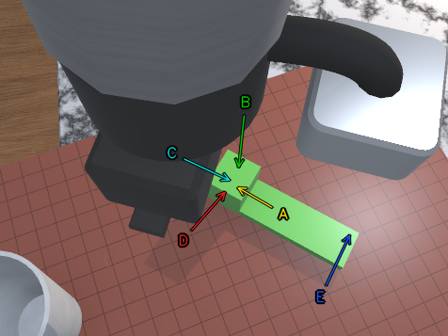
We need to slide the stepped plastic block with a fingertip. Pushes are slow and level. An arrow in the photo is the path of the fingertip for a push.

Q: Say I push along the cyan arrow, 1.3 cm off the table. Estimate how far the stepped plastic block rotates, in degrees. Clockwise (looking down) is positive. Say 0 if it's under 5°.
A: 0
